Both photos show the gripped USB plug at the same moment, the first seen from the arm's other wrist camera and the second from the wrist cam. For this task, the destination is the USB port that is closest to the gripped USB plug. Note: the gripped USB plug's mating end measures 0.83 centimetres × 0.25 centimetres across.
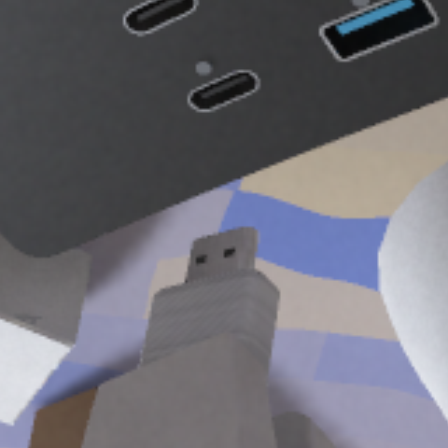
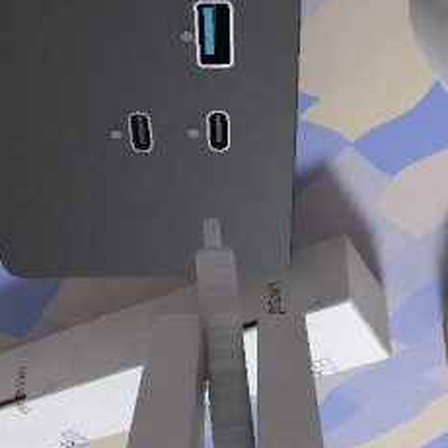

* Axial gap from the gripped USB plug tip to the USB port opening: 27 mm
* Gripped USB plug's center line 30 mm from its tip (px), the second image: (229, 407)
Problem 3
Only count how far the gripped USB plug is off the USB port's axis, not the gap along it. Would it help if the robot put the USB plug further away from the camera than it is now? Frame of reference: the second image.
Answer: Yes
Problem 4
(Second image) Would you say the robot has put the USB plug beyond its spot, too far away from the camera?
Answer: No
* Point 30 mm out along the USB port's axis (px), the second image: (212, 257)
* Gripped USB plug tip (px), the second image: (211, 231)
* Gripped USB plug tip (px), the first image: (226, 237)
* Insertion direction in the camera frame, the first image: [0.06, -0.82, 0.56]
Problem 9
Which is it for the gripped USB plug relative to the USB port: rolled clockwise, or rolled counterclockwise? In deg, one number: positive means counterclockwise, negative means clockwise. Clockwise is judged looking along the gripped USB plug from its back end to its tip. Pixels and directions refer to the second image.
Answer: 0
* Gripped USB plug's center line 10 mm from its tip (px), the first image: (212, 315)
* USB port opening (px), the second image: (218, 131)
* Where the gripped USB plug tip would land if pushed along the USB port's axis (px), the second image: (217, 118)
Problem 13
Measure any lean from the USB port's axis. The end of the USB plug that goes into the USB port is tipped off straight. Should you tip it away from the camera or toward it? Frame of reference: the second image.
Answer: away
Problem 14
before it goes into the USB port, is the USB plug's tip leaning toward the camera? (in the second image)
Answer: yes
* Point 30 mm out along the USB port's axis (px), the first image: (200, 265)
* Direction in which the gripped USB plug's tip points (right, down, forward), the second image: [-0.11, -0.91, 0.40]
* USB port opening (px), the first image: (223, 90)
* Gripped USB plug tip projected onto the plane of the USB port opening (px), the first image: (244, 80)
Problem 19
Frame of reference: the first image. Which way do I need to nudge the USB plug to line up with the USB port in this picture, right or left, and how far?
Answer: Left, 2 mm
